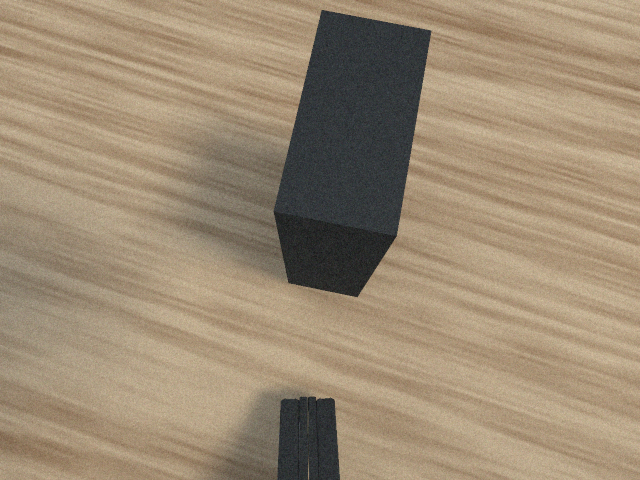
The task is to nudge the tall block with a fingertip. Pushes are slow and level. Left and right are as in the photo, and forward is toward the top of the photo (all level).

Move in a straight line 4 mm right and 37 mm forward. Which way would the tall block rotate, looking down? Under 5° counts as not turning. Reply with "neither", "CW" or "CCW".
neither

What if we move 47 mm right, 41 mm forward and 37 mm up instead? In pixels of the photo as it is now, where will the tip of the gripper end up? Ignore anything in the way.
(534, 217)

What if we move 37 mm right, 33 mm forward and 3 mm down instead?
(439, 287)
